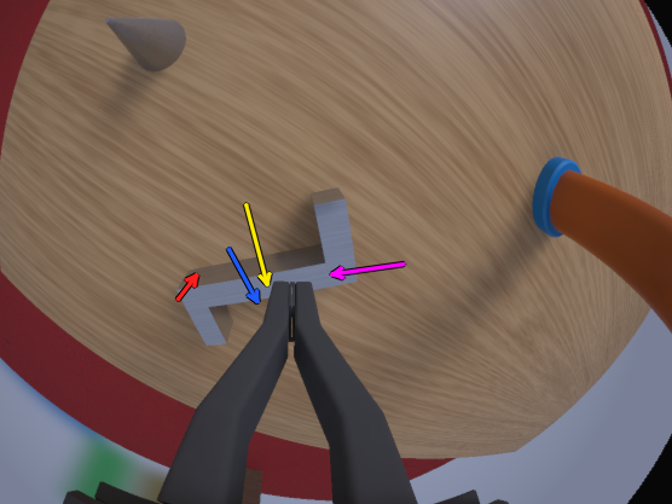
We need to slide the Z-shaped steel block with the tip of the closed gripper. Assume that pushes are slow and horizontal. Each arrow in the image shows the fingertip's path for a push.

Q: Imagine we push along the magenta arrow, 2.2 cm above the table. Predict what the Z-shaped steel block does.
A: It slides along with almost no turn.

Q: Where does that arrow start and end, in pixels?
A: From (403, 264) to (332, 274)
